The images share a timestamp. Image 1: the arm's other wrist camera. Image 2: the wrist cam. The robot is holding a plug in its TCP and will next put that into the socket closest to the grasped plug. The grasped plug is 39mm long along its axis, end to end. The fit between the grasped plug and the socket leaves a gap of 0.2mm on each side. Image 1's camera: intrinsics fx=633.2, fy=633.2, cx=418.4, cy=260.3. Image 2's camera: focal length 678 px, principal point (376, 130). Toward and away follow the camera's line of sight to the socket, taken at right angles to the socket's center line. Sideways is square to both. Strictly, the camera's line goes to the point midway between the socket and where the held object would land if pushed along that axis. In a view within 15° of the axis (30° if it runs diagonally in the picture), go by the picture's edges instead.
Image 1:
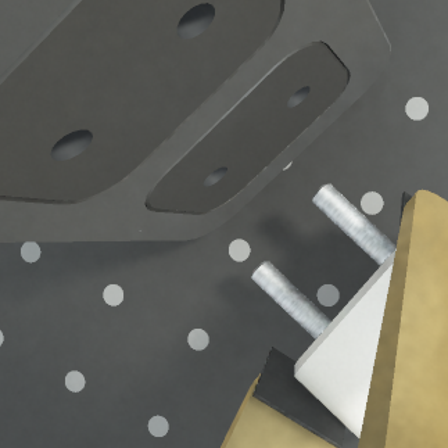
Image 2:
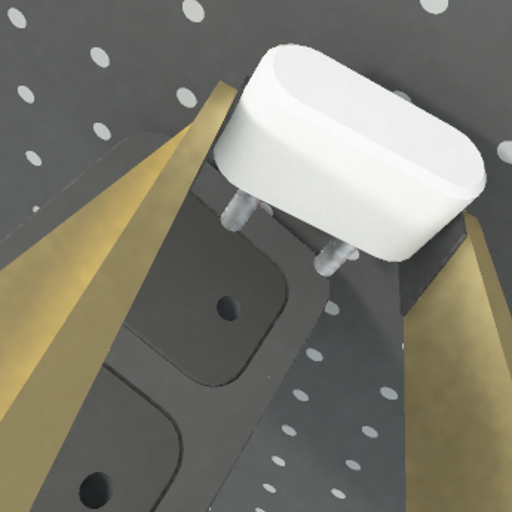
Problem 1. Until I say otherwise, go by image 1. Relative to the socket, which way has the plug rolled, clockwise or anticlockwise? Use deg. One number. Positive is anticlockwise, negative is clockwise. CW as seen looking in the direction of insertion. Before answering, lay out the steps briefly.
Across its tip, its midline runs from (252, 276) to (326, 182)
Matched to the socket, that would run from (245, 278) to (331, 182)
So it's rolled about 13° anticlockwise
Answer: 13

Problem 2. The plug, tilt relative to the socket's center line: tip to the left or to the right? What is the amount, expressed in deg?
5 degrees left

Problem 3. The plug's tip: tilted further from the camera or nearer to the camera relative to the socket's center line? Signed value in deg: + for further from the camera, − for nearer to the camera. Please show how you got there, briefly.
If it were straight, the plug would be seen about 78° from end-on
It's seen about 77° from end-on
Its tail end leans 78 - 77 = 1° nearer to the camera, so its tip points further from the camera
Answer: 1

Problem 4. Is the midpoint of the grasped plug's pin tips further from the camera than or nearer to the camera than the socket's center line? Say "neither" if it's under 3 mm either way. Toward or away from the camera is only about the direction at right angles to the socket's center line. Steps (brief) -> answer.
Image 1: tip at (288, 230), socket at (256, 137)
Image 2: tip at (278, 244), socket at (189, 275)
Let g be the gap along the axis, d the offset away from image 1's camera, and s the offset to the right in image 1
s ≈ -6.4 mm
In image 1 it looks 15.4 mm out along the axis: 0.94 g + 0.34 d + 0.01 s = 15.4
In image 2 it looks 14.5 mm out along the axis: 0.52 g + 0.85 d + 0.11 s = 14.5
Solving: g = 12.8 mm, d = 10.0 mm
Answer: further

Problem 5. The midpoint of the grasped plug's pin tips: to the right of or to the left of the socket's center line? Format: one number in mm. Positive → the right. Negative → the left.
-6.4

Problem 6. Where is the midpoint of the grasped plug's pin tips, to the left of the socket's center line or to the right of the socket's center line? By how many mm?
6.4 mm left
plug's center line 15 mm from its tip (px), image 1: (349, 288)
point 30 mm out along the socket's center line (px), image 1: (378, 275)
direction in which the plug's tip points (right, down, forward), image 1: [-0.73, -0.68, 0.05]
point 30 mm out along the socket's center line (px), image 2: (262, 201)
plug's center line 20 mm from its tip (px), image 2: (326, 186)
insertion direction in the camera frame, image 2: [-0.56, 0.53, 0.64]
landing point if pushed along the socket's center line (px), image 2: (247, 272)
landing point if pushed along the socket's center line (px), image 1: (240, 176)
